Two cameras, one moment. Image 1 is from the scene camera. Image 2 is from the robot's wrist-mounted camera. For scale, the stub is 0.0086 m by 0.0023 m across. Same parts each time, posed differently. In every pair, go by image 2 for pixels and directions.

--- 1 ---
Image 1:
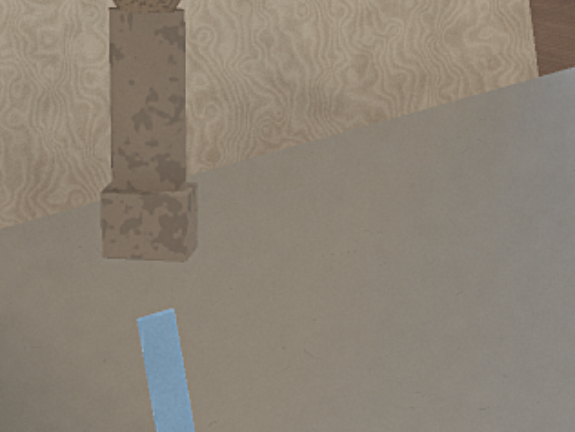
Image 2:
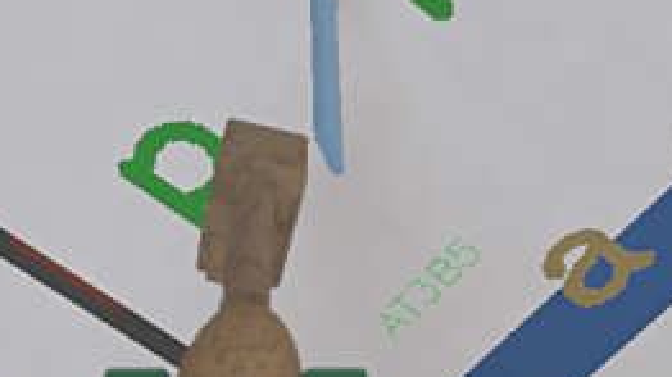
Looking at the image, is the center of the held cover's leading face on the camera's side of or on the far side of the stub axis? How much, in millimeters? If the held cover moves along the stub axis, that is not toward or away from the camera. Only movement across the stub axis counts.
camera's side, 1 mm
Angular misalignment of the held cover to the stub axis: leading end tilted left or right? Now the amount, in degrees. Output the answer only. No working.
right, 1°
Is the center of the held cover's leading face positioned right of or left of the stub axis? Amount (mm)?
left, 11 mm

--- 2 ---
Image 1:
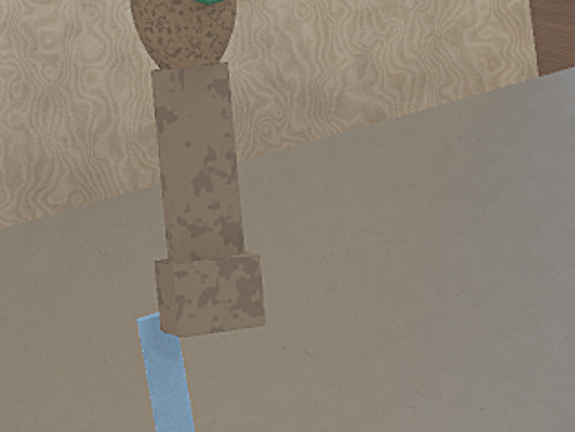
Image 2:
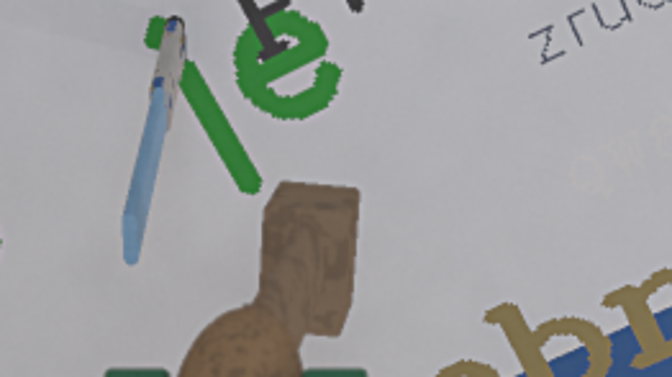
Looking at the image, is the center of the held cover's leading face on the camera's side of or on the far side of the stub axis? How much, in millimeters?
camera's side, 5 mm
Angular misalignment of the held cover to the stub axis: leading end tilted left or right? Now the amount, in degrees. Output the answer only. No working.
right, 9°
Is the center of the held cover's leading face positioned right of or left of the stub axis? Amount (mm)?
right, 28 mm

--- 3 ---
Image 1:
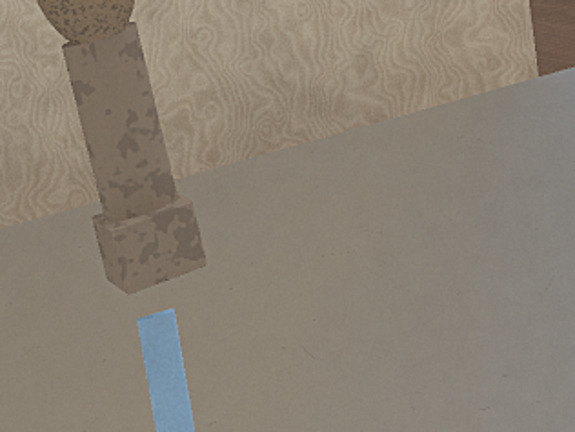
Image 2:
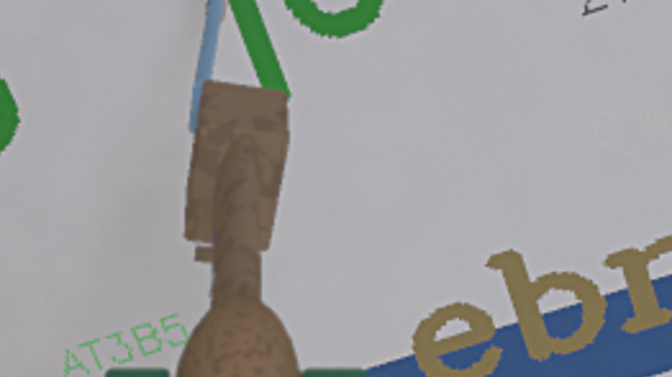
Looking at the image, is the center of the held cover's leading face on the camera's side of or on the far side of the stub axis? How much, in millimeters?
0 mm
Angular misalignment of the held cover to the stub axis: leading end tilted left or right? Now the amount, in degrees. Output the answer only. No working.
left, 3°
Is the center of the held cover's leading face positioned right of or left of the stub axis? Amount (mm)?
right, 6 mm
